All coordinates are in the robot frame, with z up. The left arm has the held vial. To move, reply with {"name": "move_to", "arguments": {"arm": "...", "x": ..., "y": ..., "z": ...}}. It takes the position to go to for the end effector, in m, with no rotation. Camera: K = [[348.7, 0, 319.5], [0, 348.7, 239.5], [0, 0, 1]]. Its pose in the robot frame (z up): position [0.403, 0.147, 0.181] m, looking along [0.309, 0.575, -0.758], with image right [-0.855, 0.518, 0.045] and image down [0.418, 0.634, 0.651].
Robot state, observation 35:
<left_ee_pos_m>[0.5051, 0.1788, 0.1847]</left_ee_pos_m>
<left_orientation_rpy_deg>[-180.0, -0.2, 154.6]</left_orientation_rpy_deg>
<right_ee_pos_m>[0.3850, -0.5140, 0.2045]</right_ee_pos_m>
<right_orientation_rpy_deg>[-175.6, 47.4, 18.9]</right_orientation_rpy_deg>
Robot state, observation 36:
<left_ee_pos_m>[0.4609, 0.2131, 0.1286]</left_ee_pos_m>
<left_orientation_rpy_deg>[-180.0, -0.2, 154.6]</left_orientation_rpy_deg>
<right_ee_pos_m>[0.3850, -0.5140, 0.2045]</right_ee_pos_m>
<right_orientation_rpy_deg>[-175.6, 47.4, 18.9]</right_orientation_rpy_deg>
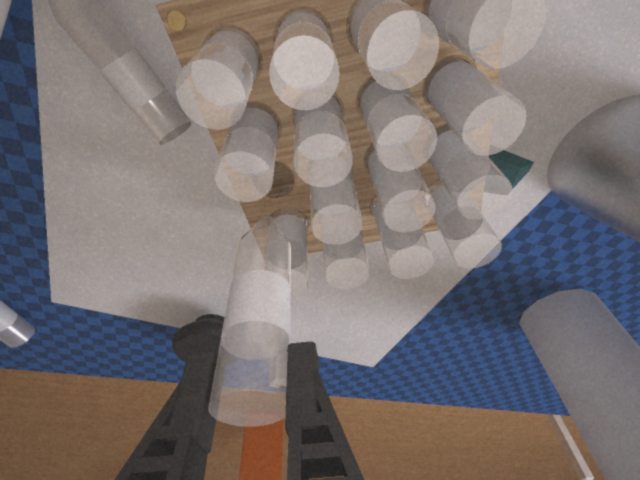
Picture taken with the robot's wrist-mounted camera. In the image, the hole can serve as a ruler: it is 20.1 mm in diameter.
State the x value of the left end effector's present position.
0.4609 m
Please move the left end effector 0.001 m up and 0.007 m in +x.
{"name": "move_to", "arguments": {"arm": "left", "x": 0.4679, "y": 0.2131, "z": 0.1296}}
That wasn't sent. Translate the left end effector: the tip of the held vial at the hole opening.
{"name": "move_to", "arguments": {"arm": "left", "x": 0.4606, "y": 0.2140, "z": 0.0975}}
